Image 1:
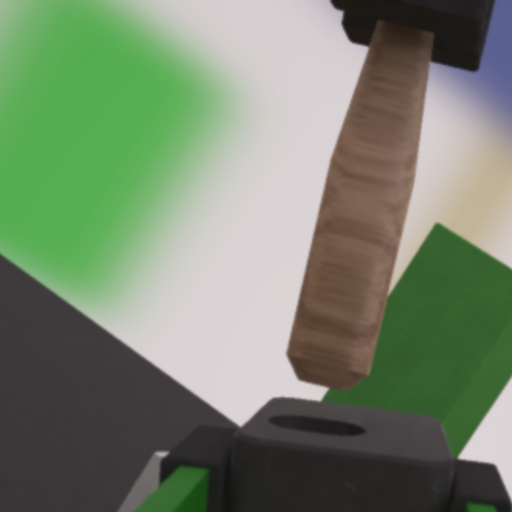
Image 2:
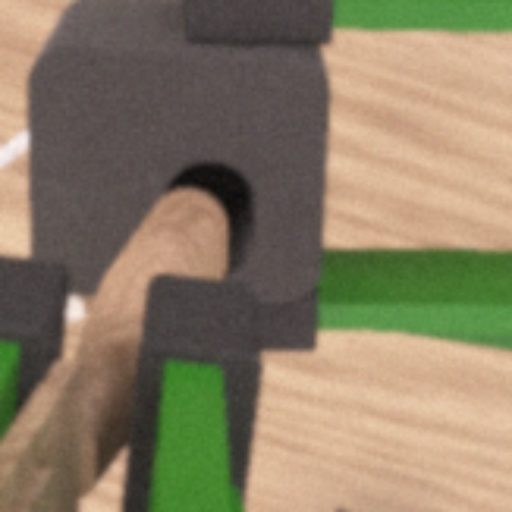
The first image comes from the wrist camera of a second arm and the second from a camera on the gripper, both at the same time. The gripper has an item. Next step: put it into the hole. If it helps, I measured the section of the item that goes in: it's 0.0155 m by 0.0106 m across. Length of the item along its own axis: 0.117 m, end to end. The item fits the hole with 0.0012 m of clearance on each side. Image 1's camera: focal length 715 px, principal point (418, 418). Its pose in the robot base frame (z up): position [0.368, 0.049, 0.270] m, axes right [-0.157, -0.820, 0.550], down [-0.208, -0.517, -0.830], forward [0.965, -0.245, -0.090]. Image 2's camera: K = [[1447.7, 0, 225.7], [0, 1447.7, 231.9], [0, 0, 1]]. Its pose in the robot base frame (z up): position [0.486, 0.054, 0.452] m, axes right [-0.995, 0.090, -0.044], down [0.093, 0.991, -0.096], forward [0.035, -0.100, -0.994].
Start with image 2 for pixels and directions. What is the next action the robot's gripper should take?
Tilt the item's tail end 6° to the right and 6° further from the camera, pivoting on its leading end. Move the item 2 mm to the right. Then slide it straight in.

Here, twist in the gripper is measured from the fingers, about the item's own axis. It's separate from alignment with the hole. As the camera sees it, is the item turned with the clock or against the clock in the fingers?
against

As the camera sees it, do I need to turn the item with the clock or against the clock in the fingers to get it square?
with

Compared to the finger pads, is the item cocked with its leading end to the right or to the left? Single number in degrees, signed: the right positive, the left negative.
7
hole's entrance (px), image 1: (317, 425)
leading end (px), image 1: (322, 385)
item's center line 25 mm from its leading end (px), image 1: (354, 250)
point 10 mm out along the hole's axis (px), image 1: (324, 370)
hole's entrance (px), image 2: (209, 221)
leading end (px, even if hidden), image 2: (191, 238)
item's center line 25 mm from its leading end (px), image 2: (164, 288)
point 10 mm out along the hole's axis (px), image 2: (207, 245)
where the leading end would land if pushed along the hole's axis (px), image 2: (192, 221)
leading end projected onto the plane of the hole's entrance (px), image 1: (318, 422)
